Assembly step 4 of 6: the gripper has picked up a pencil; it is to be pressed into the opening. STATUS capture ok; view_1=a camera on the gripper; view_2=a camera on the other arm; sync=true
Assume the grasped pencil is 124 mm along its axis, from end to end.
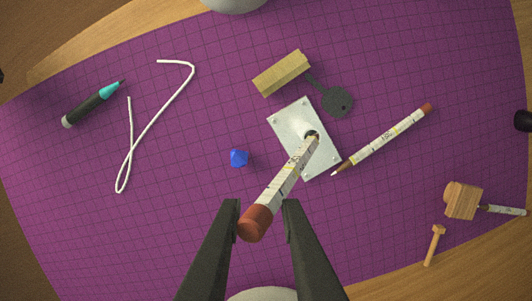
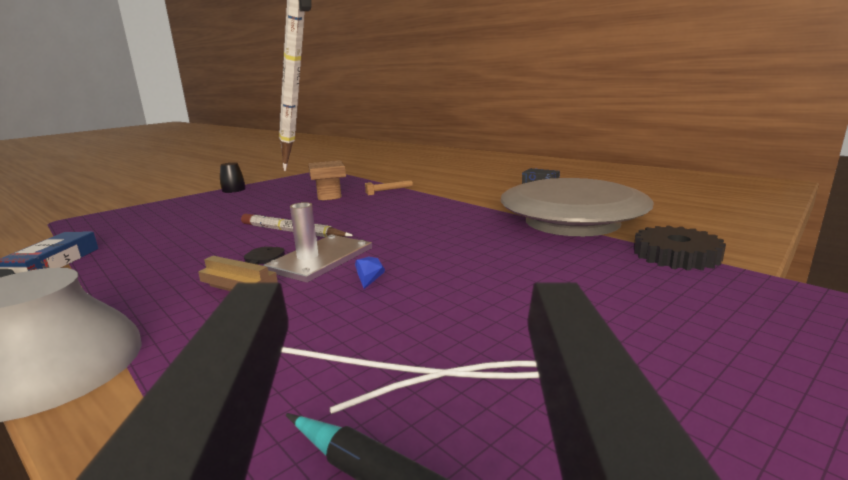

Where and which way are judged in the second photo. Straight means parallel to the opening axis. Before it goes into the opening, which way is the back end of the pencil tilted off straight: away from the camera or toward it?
The back end is tilted 19° toward the camera.
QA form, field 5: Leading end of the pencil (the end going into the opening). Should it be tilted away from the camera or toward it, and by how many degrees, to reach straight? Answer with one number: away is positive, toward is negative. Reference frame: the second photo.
-19°
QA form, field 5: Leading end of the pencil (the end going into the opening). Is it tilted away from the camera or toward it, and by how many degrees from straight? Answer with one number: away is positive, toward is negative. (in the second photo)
19°
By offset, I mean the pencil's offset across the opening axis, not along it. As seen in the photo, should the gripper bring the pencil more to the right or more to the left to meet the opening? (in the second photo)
It should bring it more to the right.
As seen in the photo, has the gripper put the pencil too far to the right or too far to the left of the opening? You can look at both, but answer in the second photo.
It has put it too far to the left.
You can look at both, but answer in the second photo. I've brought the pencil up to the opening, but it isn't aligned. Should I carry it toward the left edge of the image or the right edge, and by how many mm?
The right edge, 7.6 mm
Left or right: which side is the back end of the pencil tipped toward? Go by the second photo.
Right
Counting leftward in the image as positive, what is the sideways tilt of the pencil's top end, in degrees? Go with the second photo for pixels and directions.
-10°
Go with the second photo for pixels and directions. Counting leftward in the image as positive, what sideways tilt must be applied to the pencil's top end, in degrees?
10°
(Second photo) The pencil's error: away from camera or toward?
Toward the camera.
